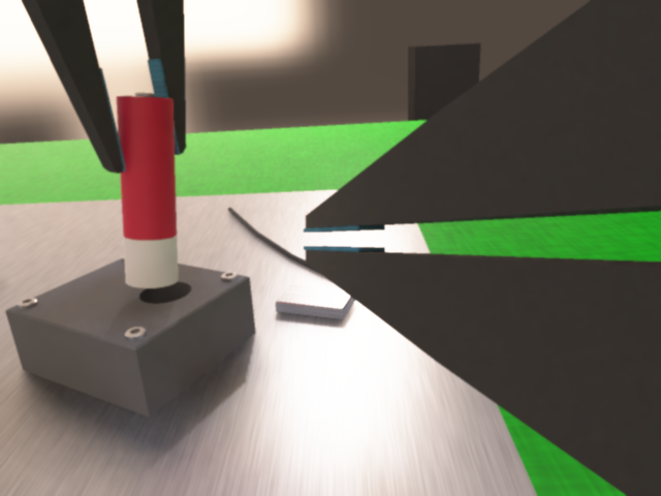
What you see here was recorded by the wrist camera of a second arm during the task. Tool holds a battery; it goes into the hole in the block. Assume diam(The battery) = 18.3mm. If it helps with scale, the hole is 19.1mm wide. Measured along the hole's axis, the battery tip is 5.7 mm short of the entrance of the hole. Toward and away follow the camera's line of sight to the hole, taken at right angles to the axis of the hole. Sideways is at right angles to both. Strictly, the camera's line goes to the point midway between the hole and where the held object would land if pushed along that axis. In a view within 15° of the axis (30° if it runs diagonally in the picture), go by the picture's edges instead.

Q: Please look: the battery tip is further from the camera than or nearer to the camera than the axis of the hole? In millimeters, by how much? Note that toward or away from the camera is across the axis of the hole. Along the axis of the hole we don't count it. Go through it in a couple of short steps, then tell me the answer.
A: Tip at [152, 281], hole at [165, 292]
Gap along the axis ≈ 5.7 mm
Pushed straight in, it lands at [155, 295]
Its miss has a component of 1.5 px nearer to the camera
Scale that way ≈ 1.07 px/mm
Offset = 1.5 / 1.07 = 1.4 mm
Answer: 1.4 mm nearer
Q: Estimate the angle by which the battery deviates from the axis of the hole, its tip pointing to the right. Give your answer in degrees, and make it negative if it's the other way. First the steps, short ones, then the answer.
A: Tip at [152, 281]
50 mm back along its center line: [146, 142]
If it were straight, that would be at [127, 144]
The difference has a component of 19.7 px to the right
At about 3.1 px/mm, that's 19.7 / 3.1 = 6.4 mm
Its back end leans asin(6.4 / 50) = 7° that way, so its tip points to the left
Answer: -7
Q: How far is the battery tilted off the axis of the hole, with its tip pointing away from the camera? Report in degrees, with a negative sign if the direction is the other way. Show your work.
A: If it were straight, the battery would be seen about 68° from end-on
It's seen about 73° from end-on
Its back end leans 73 - 68 = 5° further from the camera, so its tip points nearer to the camera
Answer: -5
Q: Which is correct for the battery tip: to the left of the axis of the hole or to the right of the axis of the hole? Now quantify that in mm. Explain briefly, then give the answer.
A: Tip at [152, 281], hole at [165, 292]
Gap along the axis ≈ 5.7 mm
Pushed straight in, it lands at [155, 295]
Its miss has a component of 11.1 px to the left
Scale that way ≈ 2.82 px/mm
Offset = 11.1 / 2.82 = 3.9 mm
Answer: 3.9 mm left
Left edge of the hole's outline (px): [139, 297]
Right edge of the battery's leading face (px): [178, 279]
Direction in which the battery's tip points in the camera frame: [-0.04, 0.97, 0.23]
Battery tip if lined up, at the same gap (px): [163, 278]
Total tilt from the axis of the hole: 9°
